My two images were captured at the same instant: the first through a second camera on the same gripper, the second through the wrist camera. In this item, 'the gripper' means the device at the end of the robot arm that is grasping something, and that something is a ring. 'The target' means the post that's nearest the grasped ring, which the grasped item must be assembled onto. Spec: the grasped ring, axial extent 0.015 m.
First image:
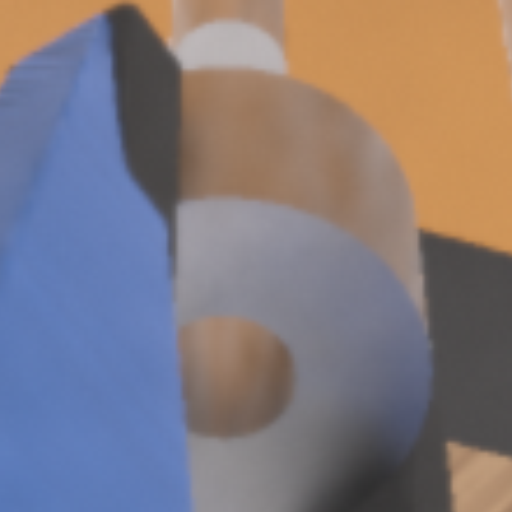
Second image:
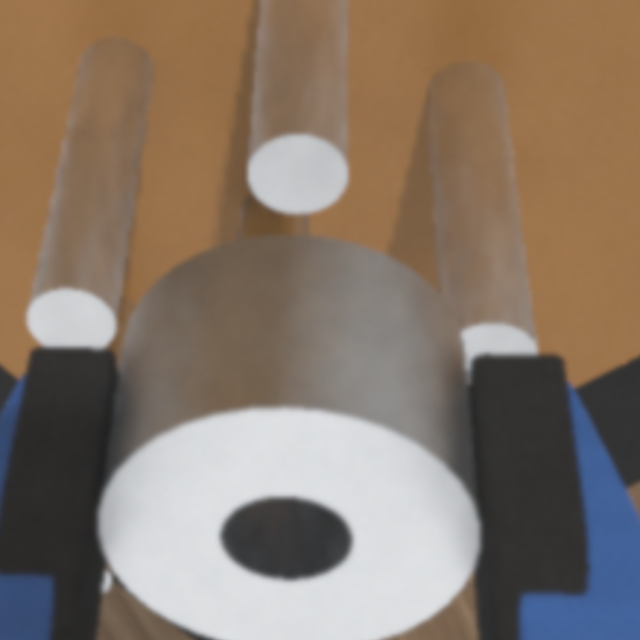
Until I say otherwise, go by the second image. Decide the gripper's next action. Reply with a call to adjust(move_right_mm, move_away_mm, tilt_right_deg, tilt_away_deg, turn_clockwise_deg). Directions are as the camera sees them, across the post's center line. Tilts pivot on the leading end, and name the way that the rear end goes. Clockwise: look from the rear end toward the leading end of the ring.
adjust(0.0, 0.2, 0, 0, 0)
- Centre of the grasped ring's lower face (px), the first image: (224, 235)
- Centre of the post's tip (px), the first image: (228, 72)
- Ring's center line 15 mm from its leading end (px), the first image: (223, 373)
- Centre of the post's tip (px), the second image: (297, 175)
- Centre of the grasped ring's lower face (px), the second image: (291, 361)
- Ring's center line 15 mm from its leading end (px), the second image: (286, 533)
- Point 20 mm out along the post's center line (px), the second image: (291, 356)
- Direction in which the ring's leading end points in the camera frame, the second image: [0.11, -0.68, 0.72]
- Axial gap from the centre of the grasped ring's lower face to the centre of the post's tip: 21 mm
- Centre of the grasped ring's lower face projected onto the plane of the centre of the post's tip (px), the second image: (298, 172)
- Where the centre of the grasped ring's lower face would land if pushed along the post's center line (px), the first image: (225, 74)
